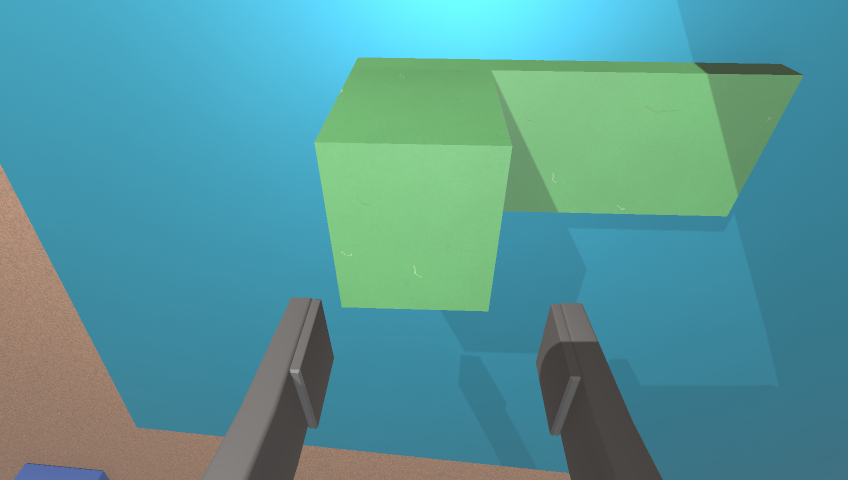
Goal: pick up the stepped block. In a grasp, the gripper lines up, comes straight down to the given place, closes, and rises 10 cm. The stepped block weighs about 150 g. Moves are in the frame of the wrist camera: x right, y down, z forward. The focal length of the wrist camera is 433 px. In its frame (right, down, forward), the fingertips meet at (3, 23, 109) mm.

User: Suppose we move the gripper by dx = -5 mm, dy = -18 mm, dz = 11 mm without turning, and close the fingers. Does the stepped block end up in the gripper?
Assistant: Yes.

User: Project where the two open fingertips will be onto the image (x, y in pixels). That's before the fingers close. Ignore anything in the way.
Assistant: (318, 257) and (512, 260)

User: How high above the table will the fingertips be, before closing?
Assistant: 49 mm

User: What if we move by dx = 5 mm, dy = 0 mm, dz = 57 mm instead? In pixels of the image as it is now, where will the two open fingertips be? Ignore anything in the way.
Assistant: (373, 299) and (514, 302)

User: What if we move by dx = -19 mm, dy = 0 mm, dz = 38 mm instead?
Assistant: (298, 306) and (456, 309)

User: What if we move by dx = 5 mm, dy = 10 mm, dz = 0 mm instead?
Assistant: (347, 366) and (561, 372)

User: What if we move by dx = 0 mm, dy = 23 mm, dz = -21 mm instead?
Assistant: (306, 461) and (570, 469)

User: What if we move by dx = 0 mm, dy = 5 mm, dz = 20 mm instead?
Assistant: (341, 333) and (523, 337)

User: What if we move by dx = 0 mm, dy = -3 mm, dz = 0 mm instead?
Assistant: (328, 318) and (542, 322)

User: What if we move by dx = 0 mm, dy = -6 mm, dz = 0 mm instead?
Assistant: (327, 307) and (541, 311)

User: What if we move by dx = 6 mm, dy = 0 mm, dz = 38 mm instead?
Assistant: (369, 306) and (527, 309)
